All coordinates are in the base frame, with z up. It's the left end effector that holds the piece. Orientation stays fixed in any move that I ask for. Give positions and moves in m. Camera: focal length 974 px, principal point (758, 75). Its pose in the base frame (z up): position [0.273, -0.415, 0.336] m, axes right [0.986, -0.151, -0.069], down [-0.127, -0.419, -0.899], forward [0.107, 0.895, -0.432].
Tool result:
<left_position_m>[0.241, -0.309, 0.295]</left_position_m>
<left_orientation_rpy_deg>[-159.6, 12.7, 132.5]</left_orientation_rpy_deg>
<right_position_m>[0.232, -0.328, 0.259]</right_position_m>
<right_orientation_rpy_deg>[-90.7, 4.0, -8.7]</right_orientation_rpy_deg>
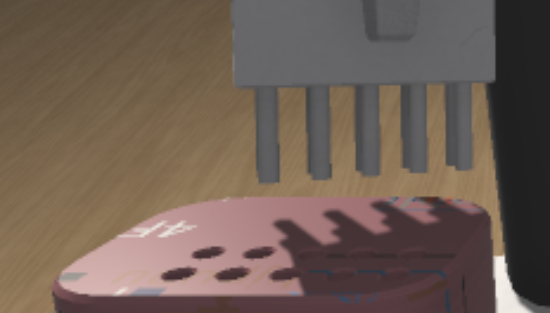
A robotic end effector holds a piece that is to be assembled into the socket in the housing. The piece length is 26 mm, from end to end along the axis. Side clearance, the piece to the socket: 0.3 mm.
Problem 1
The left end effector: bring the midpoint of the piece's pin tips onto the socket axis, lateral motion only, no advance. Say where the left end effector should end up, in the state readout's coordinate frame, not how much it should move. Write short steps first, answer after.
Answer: Now at [0.241, -0.309, 0.295]
Move by [-0.002, -0.017, 0.004]
x: 0.241 - 0.002 = 0.239
y: -0.309 - 0.017 = -0.326
z: 0.295 + 0.004 = 0.299
Final answer: [0.239, -0.326, 0.299]

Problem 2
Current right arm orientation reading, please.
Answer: [-90.7, 4.0, -8.7]
